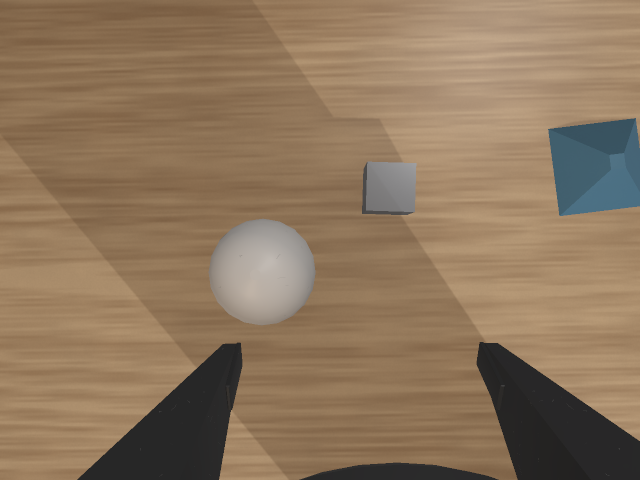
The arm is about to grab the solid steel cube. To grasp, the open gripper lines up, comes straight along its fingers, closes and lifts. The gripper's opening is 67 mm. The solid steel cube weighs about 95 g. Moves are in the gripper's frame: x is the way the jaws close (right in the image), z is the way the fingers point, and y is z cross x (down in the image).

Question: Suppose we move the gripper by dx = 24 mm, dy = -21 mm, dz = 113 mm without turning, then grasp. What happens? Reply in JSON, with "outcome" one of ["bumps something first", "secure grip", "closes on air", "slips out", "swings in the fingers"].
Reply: {"outcome": "secure grip"}

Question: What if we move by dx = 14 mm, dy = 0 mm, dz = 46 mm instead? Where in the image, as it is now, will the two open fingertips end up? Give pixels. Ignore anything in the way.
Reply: (298, 276) and (480, 275)

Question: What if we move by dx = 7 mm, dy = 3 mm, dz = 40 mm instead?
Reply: (279, 289) and (465, 289)

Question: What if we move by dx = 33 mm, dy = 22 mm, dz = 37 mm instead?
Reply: (350, 339) and (531, 338)

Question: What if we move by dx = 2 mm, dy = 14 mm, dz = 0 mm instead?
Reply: (251, 391) and (478, 391)

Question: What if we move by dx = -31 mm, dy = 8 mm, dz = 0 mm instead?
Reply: (138, 375) and (367, 375)

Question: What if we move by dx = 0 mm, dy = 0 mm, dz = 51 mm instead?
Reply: (262, 269) and (438, 268)
